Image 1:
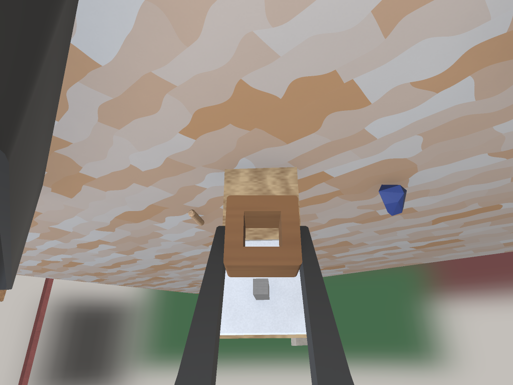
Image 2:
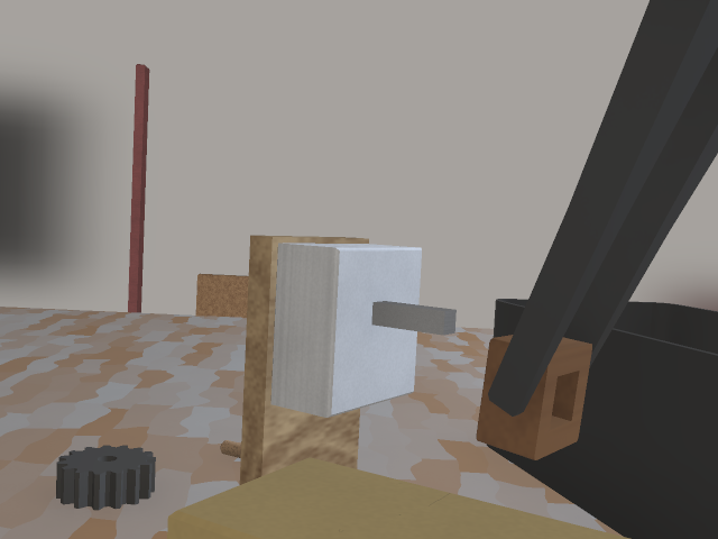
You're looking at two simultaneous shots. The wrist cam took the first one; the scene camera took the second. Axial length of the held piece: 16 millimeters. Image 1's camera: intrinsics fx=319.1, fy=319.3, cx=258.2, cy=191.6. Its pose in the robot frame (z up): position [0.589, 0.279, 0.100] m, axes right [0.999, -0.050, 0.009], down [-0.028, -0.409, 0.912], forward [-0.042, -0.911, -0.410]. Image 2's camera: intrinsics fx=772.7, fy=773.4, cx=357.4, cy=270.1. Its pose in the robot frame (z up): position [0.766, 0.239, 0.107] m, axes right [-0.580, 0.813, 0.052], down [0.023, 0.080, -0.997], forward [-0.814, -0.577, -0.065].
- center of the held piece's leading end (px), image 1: (262, 243)
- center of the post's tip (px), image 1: (260, 286)
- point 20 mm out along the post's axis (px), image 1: (258, 278)
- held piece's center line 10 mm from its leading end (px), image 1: (262, 234)
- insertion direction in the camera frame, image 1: [0.05, 0.41, 0.91]
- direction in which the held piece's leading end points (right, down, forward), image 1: [0.00, 0.48, 0.88]
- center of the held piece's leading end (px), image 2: (506, 383)
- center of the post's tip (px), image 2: (450, 322)
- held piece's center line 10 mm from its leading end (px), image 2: (543, 393)
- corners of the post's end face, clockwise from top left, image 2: (444, 311), (456, 309), (455, 333), (443, 335)
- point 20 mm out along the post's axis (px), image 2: (519, 331)
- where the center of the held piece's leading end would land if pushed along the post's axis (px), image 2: (444, 372)
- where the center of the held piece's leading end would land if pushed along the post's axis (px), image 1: (263, 254)

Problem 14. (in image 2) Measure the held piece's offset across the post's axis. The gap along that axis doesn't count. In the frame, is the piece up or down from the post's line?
It's down from the line in the frame.

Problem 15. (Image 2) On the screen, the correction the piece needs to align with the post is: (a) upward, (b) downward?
(a) upward

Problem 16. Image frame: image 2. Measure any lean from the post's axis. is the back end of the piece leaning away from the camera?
no

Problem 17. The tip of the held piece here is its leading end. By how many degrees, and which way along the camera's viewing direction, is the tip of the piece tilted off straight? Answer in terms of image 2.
2.0° away from the camera

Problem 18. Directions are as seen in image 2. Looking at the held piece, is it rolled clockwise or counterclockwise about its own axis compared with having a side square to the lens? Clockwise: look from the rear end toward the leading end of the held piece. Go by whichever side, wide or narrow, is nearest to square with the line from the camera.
counterclockwise
